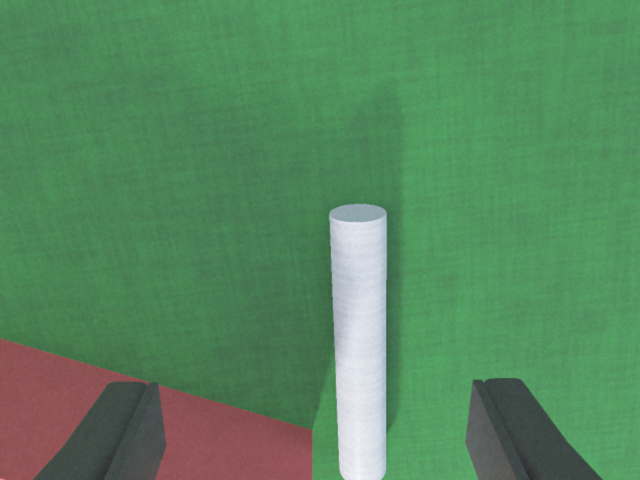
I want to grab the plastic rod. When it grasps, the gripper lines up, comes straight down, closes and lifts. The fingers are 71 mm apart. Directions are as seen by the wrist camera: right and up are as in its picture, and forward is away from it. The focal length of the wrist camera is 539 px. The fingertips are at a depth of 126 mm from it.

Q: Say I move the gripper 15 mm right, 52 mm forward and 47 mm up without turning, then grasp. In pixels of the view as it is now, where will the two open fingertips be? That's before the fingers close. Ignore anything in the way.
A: (256, 220) and (471, 219)

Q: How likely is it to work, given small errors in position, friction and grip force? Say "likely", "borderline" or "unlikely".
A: likely

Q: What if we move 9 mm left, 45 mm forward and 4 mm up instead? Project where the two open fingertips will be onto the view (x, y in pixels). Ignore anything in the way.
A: (176, 354) and (401, 353)

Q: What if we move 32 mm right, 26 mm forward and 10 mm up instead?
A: (305, 347) and (557, 345)
